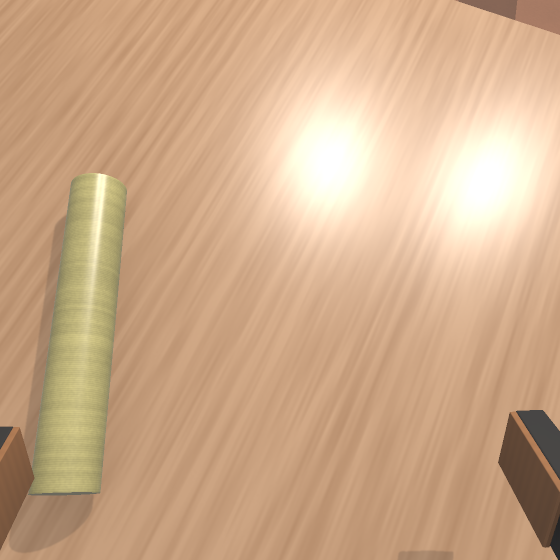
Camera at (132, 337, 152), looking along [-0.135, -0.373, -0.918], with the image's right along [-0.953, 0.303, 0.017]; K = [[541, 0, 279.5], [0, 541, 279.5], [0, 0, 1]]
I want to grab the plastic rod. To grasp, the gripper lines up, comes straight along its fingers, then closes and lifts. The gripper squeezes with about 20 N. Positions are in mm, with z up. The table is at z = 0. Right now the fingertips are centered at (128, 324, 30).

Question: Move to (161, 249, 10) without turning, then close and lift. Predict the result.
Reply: It's held firmly, and lifts cleanly.
